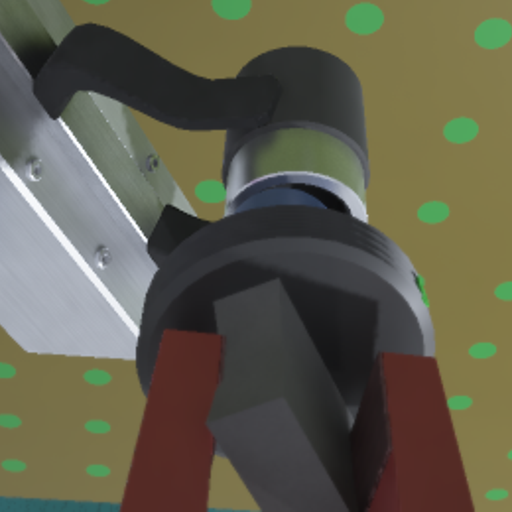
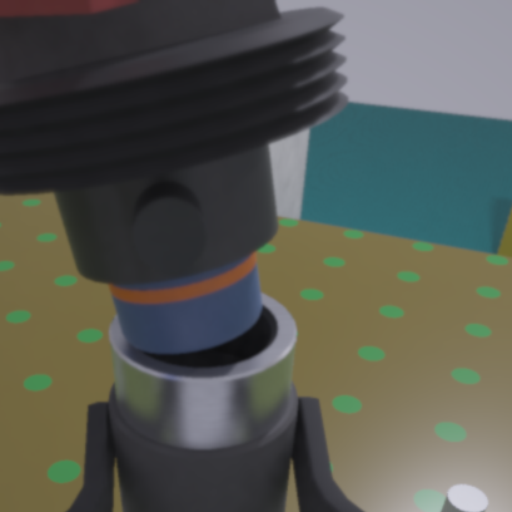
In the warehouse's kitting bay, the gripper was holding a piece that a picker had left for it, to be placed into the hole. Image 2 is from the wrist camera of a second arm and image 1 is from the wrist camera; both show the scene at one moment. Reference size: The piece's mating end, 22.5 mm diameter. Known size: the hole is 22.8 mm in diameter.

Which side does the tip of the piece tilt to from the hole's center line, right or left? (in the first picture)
left
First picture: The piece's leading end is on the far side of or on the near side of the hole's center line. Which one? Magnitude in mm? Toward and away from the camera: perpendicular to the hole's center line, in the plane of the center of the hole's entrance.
near side, 0.7 mm
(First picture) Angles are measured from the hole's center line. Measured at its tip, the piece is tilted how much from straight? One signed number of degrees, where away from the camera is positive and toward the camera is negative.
+12°
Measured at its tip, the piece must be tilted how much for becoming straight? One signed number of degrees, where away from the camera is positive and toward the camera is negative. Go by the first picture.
-12°
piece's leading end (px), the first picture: (281, 230)
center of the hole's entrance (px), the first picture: (295, 224)
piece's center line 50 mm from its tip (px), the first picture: (290, 426)
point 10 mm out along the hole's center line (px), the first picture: (295, 261)
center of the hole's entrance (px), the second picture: (202, 325)
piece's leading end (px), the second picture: (192, 320)
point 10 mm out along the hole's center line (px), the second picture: (202, 267)
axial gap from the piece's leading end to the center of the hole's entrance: 2.4 mm
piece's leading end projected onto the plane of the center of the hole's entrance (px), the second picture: (192, 333)
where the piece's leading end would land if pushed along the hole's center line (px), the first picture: (281, 222)
